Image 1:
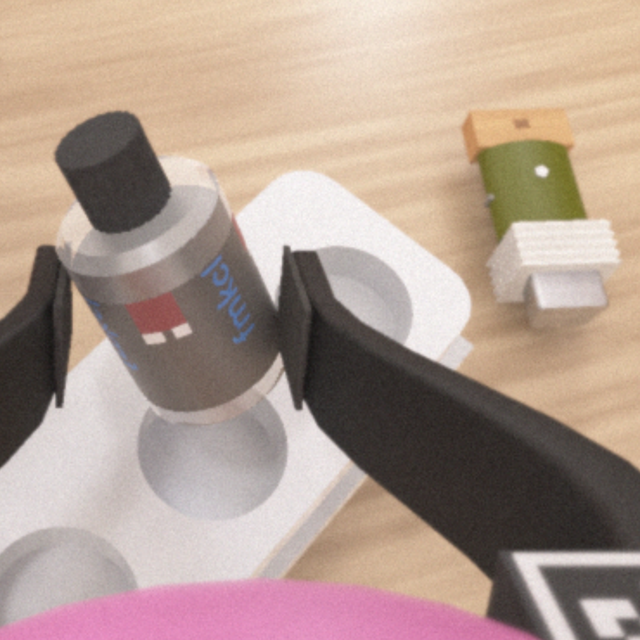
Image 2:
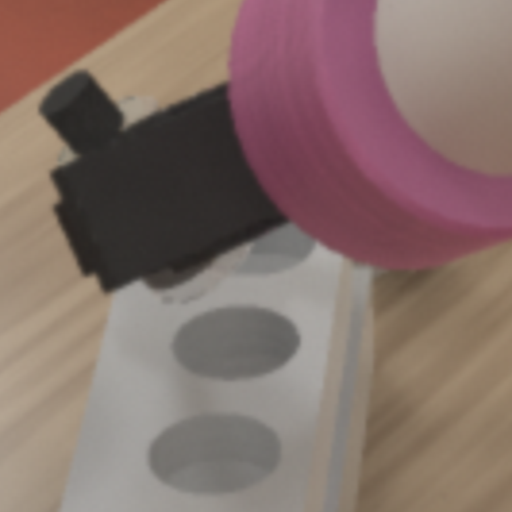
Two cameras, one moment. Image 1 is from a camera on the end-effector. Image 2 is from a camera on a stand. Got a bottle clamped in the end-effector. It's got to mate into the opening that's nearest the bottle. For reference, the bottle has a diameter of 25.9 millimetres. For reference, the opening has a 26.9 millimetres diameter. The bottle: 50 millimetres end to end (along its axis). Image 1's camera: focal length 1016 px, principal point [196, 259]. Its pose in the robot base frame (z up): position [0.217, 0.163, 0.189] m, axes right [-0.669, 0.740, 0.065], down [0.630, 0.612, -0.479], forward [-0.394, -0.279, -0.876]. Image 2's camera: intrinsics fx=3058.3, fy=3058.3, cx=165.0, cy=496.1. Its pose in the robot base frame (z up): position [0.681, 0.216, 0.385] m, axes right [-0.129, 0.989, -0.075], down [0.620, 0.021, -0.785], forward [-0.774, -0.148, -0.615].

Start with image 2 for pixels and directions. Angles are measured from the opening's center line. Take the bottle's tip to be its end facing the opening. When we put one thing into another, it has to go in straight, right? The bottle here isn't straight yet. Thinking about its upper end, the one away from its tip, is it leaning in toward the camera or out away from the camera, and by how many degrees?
Out away from the camera, 4 degrees.
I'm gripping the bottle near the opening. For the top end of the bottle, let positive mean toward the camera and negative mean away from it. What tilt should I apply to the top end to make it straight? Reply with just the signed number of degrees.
4
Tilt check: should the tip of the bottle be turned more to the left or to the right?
left
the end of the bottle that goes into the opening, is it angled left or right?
right
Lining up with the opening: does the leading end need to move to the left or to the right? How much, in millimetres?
4 mm right
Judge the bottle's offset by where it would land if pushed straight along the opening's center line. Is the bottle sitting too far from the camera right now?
Yes
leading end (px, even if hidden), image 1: [219, 371]
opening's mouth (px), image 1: [212, 445]
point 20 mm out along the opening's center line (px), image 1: [222, 405]
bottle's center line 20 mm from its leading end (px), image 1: [175, 288]
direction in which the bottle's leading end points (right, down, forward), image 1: [0.36, 0.71, 0.60]
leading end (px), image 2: [209, 264]
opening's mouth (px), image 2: [235, 342]
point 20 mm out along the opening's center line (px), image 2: [230, 262]
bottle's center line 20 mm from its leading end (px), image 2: [152, 196]
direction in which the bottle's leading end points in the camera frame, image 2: [0.60, 0.66, 0.46]
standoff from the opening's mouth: 16 mm
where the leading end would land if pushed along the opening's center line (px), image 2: [214, 326]
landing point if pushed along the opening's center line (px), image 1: [212, 405]
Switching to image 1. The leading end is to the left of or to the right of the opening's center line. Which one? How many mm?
2 mm left
